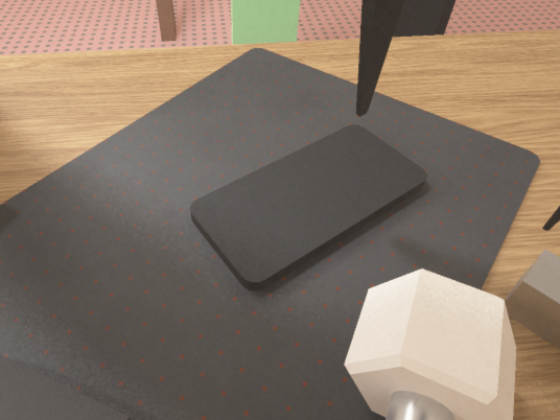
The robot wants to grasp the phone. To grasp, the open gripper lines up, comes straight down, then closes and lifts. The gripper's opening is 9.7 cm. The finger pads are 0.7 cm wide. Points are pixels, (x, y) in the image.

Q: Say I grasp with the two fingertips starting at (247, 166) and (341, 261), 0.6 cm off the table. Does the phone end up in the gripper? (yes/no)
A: yes
